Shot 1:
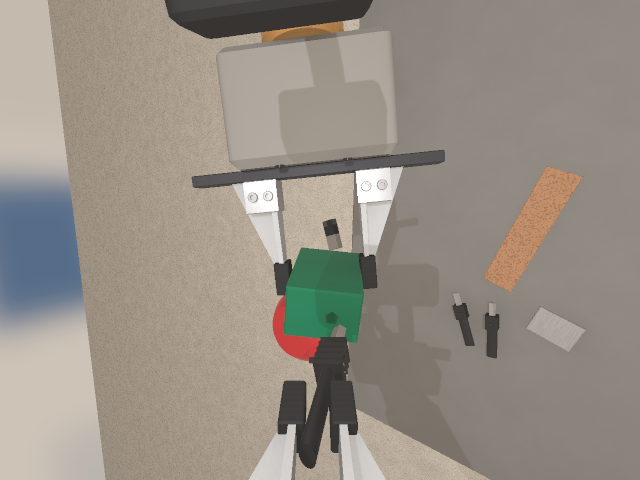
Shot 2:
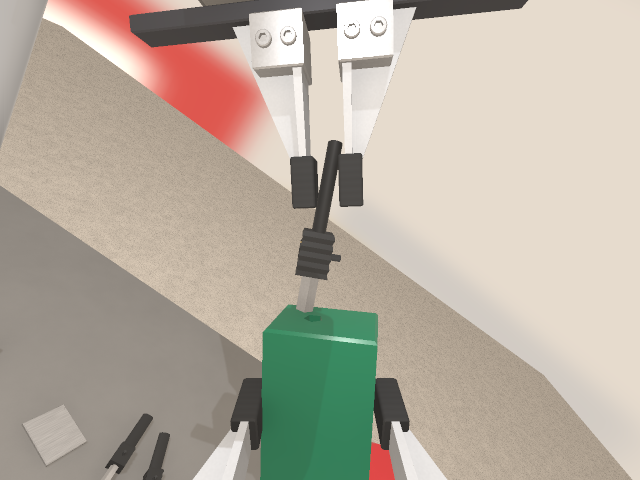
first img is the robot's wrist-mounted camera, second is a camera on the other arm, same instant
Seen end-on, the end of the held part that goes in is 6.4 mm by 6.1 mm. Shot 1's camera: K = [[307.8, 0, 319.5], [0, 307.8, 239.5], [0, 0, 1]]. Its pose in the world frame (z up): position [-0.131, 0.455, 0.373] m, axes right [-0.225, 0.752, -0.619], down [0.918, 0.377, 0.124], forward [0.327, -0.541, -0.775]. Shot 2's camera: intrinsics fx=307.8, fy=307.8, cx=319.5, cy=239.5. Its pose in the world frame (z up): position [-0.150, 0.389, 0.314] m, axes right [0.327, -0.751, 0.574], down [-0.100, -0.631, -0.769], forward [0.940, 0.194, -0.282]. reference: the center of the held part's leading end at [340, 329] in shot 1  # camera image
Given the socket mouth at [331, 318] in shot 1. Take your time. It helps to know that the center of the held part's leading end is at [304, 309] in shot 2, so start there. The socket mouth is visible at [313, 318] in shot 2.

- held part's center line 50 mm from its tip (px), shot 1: [316, 420]
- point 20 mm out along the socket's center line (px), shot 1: [329, 345]
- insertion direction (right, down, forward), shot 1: [0.07, -0.32, 0.95]
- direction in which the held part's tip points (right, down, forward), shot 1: [0.22, -0.33, 0.92]
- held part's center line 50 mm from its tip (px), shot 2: [328, 177]
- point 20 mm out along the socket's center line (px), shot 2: [315, 263]
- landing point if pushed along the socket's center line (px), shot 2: [304, 312]
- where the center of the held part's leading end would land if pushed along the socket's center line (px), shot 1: [340, 328]
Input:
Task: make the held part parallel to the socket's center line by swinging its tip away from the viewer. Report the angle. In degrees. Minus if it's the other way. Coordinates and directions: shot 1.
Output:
1
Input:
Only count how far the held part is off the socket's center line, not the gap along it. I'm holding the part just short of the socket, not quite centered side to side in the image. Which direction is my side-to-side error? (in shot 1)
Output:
Rightward.
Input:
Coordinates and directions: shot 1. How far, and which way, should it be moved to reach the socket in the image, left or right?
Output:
4.4 mm left
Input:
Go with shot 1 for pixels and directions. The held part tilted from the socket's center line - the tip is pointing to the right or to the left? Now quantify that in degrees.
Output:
right, 8°
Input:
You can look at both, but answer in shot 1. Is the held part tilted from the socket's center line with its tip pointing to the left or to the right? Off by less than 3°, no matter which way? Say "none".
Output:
right
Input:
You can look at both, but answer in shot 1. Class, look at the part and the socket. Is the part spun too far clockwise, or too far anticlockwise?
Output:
anticlockwise
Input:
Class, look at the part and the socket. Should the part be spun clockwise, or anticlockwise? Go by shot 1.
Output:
clockwise
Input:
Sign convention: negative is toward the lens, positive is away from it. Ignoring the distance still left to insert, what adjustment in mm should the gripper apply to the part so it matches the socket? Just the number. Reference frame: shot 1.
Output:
-5.4
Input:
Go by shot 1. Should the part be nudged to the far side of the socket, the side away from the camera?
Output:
No
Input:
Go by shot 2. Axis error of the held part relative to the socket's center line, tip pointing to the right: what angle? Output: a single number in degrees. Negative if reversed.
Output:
-8
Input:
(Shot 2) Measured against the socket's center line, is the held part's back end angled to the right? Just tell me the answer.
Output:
yes
